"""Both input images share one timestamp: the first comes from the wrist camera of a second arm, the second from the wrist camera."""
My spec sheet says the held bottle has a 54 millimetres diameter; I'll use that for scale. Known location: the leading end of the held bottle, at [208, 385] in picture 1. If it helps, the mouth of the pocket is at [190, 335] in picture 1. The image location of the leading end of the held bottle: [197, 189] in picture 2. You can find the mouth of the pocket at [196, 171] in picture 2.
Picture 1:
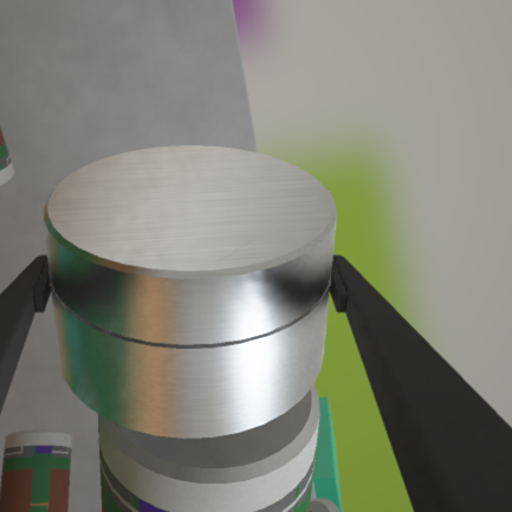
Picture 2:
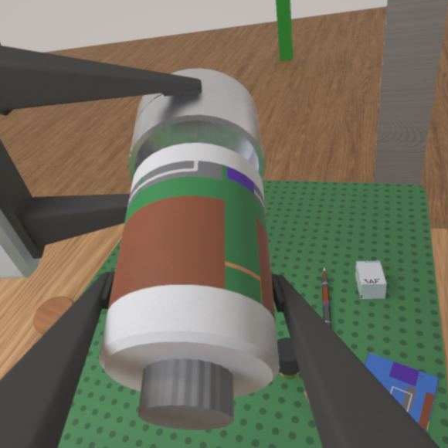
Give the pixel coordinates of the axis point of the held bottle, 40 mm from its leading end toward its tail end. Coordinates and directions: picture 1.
[204, 508]
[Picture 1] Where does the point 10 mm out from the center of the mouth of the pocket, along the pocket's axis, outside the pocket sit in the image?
[190, 369]
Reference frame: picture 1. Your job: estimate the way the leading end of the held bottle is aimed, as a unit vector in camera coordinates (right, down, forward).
[0.02, -0.94, -0.34]
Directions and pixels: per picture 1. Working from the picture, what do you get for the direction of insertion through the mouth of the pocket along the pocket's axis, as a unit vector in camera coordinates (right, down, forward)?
[0.00, -0.93, -0.37]
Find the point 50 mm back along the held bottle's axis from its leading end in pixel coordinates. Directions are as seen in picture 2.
[191, 296]
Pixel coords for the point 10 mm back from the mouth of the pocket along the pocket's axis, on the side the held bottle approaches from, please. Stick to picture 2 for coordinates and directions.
[196, 187]
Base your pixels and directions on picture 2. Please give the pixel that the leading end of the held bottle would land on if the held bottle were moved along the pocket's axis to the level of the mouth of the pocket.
[197, 164]
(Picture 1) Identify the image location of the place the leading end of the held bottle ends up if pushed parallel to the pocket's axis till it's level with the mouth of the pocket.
[208, 332]
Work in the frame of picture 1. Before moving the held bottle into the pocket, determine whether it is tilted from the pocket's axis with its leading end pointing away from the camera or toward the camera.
away
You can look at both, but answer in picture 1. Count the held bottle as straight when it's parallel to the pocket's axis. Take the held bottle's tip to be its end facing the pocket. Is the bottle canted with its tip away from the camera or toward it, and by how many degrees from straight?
Tip away from the camera, 2°
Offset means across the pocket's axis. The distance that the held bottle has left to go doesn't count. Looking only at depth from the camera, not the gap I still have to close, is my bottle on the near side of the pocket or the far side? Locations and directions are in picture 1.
It's on the far side.
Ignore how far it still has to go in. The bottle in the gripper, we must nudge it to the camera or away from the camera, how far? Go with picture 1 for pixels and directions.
To the camera, 1 mm.
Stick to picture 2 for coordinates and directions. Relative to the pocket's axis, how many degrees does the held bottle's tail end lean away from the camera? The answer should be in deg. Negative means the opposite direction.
1
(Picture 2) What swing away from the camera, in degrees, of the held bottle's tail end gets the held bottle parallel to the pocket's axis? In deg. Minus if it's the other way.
-1
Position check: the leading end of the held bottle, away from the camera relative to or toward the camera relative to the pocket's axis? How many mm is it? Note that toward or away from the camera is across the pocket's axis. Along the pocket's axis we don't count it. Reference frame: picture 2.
toward, 4 mm
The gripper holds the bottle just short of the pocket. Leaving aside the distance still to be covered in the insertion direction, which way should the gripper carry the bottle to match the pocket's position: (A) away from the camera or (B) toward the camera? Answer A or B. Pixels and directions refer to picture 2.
A
